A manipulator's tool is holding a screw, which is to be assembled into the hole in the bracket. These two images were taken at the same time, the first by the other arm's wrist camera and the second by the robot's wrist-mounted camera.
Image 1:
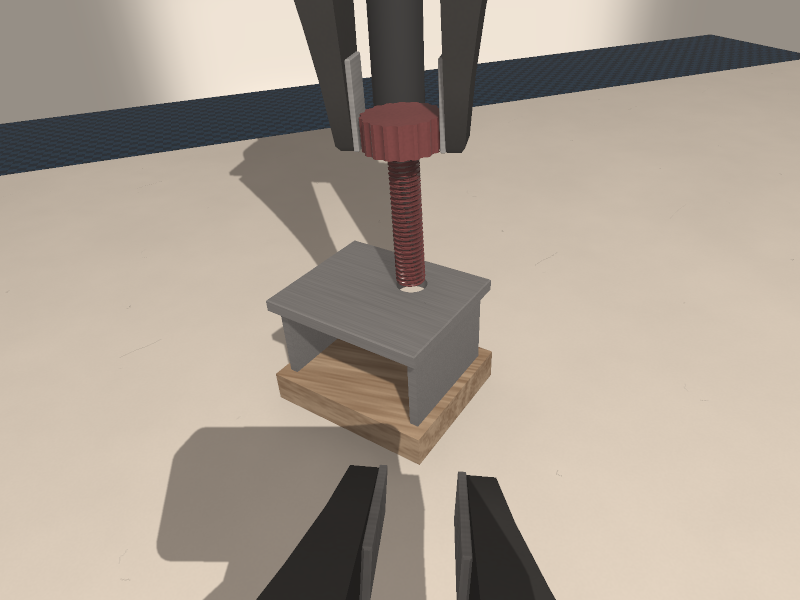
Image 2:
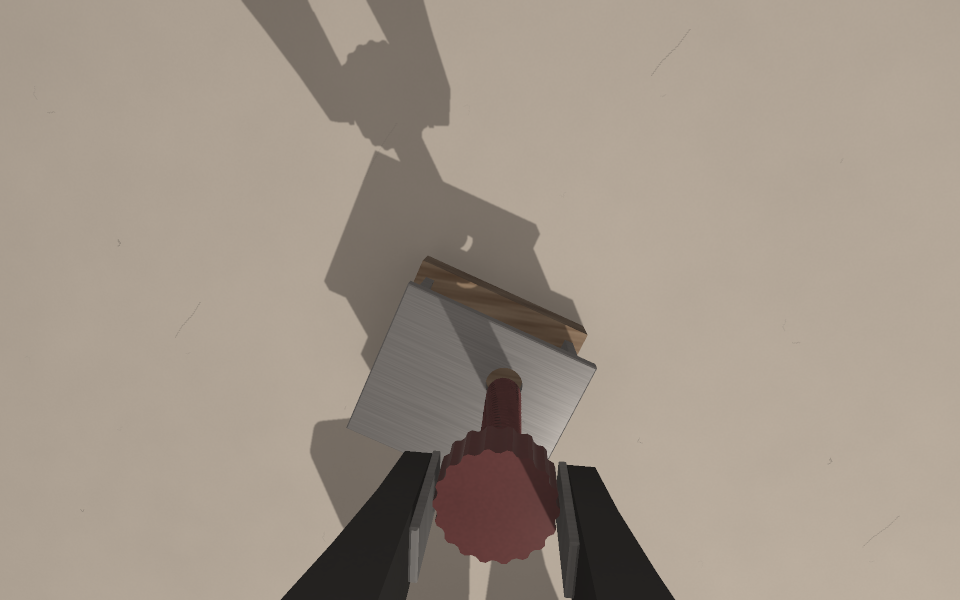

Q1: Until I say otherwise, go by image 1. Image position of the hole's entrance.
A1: (411, 283)

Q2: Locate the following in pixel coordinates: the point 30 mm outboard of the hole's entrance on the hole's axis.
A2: (408, 202)

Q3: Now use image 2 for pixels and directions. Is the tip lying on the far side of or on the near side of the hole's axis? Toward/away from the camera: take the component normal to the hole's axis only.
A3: far side

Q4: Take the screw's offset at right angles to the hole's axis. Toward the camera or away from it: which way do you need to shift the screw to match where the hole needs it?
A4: Toward

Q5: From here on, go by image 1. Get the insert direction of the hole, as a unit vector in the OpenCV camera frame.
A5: [0.04, 0.83, 0.56]

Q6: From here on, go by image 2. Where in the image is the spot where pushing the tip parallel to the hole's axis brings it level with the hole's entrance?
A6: (503, 390)

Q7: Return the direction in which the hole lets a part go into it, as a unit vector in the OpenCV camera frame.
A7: [0.05, -0.22, 0.97]

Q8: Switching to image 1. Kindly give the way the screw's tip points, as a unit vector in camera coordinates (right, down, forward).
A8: [0.06, 0.83, 0.55]

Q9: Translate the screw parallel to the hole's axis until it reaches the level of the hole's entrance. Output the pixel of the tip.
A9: (411, 286)

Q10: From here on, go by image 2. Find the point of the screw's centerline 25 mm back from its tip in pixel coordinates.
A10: (500, 433)

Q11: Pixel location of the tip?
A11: (503, 393)

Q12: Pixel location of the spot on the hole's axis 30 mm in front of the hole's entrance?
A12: (502, 432)

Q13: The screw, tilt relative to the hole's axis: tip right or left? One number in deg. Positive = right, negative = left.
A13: 1

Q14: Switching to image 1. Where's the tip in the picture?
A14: (410, 279)

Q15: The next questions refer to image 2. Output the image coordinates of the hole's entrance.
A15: (503, 385)

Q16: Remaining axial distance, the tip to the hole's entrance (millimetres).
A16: 3 mm

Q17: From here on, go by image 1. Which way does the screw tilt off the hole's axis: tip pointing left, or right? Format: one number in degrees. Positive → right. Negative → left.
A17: 1

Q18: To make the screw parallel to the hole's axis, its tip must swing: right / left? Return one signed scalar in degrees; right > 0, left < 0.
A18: -1
